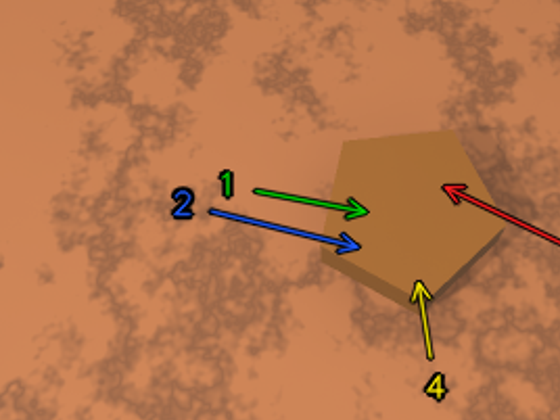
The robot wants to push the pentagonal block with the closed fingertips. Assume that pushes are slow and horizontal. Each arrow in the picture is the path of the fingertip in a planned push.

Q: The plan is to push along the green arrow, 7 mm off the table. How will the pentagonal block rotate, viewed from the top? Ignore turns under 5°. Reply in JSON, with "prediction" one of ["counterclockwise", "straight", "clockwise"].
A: {"prediction": "straight"}

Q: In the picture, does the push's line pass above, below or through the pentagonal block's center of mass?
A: Through it

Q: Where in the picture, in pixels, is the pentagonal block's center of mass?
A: (407, 215)

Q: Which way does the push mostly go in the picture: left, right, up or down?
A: right
